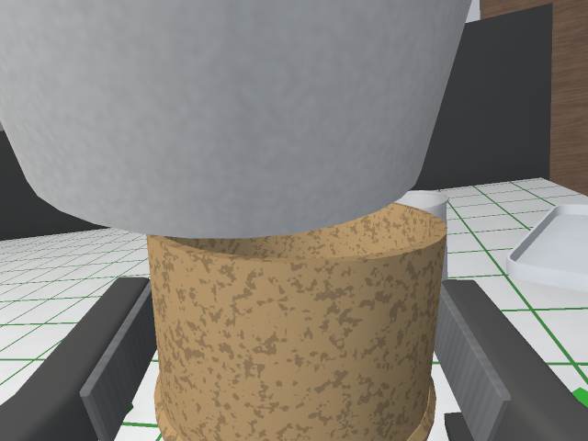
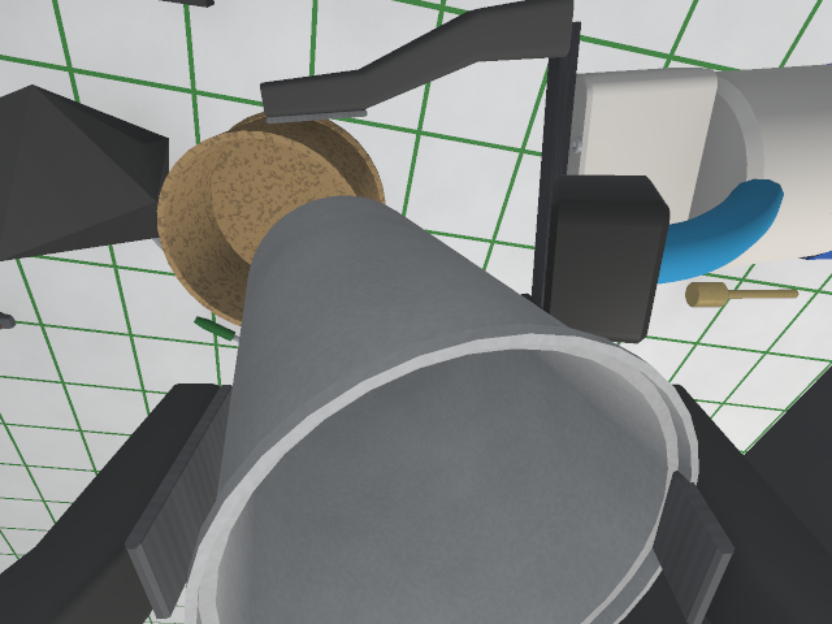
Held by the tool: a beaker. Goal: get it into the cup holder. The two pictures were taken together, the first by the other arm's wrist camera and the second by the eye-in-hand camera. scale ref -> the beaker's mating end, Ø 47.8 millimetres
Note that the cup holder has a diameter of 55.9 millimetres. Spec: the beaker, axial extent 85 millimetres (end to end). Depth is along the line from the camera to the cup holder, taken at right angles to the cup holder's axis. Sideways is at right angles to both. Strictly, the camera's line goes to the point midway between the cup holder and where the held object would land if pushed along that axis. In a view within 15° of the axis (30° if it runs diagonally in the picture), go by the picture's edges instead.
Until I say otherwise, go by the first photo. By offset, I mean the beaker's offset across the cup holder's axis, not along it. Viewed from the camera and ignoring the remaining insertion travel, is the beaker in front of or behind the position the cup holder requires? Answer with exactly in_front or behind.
in_front
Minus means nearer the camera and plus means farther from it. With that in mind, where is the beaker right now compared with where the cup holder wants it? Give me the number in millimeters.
-23 mm
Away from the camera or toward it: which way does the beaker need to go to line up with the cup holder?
away
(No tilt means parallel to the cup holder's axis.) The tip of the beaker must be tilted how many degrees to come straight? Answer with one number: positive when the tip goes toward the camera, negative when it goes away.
+18°
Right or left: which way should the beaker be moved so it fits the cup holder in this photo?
right
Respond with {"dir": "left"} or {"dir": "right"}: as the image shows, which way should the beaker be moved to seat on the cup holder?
{"dir": "right"}
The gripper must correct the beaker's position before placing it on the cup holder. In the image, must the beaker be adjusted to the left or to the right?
To the right
